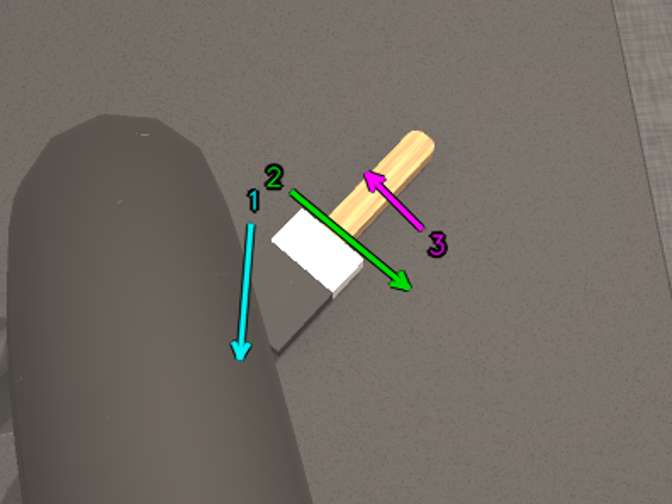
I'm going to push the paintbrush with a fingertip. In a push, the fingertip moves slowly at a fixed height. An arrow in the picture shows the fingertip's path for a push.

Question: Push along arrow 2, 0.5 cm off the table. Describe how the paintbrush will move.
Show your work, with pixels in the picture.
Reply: The push goes from [292, 192] to [407, 287].
In the picture, it goes mostly right.
The center of mass is at [323, 246].
The push's line passes above the center of mass.
Pushing right, above the center of mass, turns it clockwise.
Answer: It slides, and turns clockwise by about 45° (seen from above).
